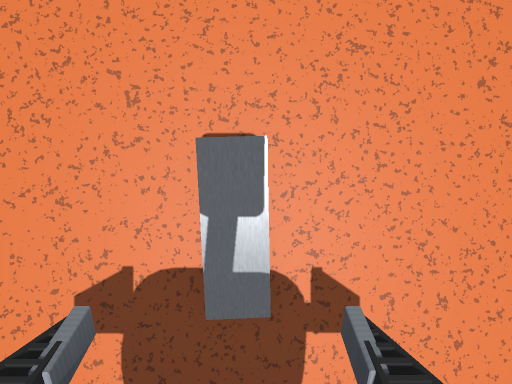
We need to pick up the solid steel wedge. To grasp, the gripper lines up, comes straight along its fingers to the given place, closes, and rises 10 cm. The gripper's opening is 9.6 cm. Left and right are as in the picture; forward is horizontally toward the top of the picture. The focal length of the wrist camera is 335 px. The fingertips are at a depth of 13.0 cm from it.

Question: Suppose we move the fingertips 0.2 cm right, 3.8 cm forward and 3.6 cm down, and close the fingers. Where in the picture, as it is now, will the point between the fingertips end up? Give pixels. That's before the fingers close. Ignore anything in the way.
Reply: [230, 218]

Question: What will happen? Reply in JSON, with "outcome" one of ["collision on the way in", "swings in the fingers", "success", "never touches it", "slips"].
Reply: {"outcome": "never touches it"}

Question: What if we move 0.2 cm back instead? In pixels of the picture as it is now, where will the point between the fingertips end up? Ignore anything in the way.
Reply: [219, 326]

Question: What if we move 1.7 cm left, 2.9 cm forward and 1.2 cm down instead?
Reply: [182, 242]

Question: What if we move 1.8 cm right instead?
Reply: [266, 319]

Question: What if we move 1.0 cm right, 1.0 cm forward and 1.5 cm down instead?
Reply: [245, 283]

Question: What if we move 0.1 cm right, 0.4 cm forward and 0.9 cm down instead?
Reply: [223, 303]

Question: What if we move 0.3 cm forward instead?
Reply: [219, 311]
